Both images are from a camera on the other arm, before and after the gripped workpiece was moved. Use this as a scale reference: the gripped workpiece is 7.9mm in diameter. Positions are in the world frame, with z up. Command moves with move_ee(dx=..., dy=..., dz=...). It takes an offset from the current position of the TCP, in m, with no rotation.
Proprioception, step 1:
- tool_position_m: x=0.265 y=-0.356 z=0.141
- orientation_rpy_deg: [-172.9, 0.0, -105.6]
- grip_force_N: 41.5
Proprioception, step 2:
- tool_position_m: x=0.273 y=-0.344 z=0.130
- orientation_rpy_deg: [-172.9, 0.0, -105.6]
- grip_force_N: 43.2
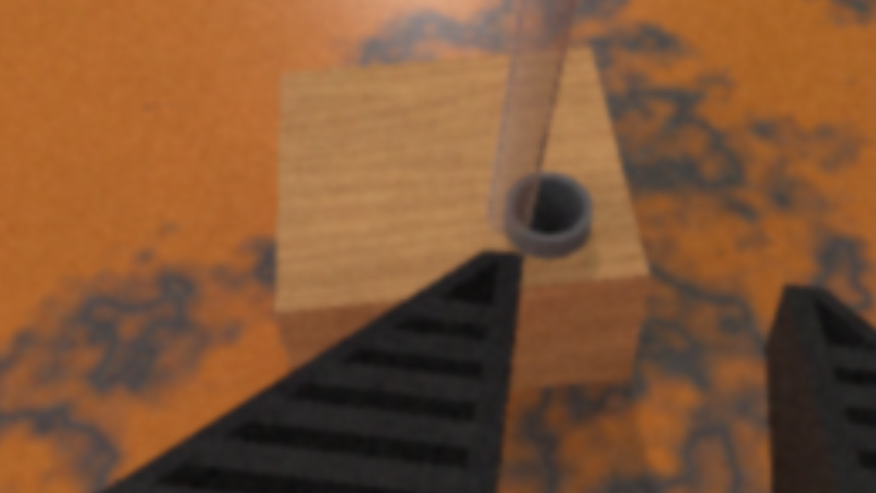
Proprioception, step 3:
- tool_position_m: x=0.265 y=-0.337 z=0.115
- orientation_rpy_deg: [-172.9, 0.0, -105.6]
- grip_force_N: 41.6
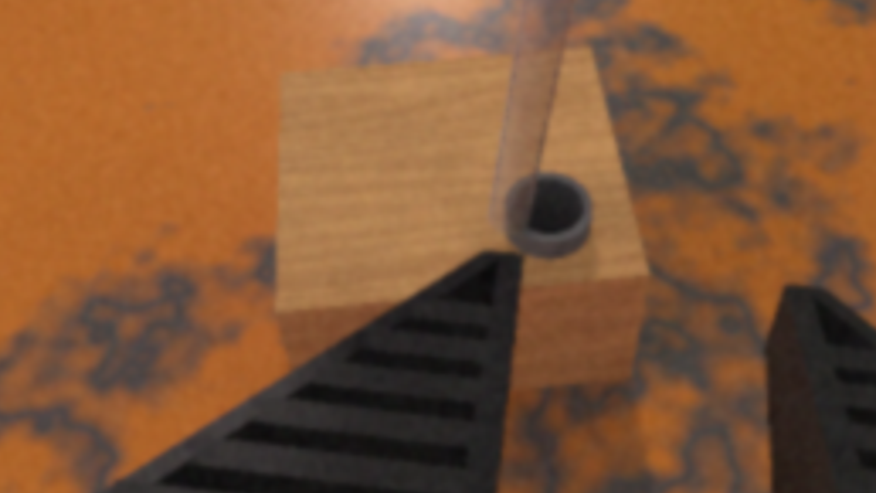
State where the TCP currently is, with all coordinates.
x=0.265 y=-0.337 z=0.115
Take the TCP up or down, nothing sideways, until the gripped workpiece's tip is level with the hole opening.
move_ee(dx=0.000, dy=0.000, dz=-0.001)
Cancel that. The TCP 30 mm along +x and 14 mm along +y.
move_ee(dx=0.030, dy=0.014, dz=0.000)
